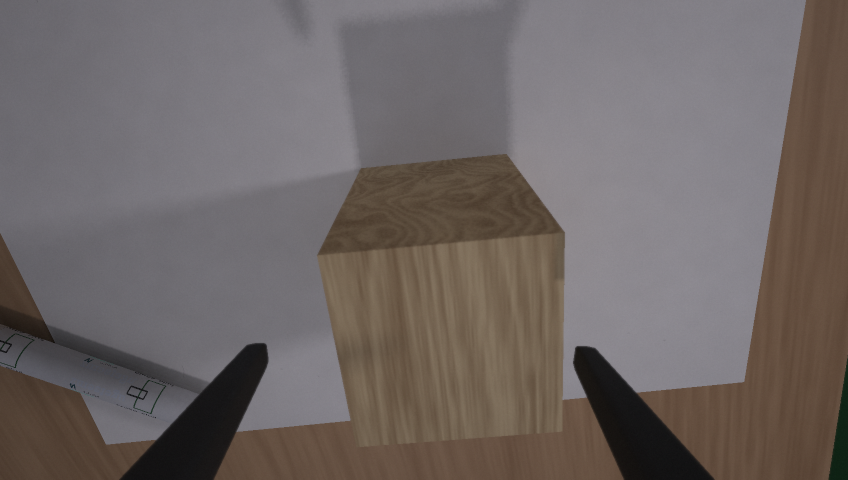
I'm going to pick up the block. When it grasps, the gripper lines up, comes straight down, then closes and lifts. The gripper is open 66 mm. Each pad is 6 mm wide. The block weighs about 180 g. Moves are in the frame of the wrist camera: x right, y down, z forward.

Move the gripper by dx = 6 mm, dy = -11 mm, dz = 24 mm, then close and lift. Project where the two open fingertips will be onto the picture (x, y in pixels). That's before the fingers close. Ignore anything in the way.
(321, 288) and (569, 290)

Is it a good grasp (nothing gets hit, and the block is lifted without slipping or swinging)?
Yes.

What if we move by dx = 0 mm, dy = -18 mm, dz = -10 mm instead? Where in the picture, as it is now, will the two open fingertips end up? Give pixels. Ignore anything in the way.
(249, 271) and (588, 274)

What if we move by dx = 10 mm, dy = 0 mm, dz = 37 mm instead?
(342, 322) and (567, 324)
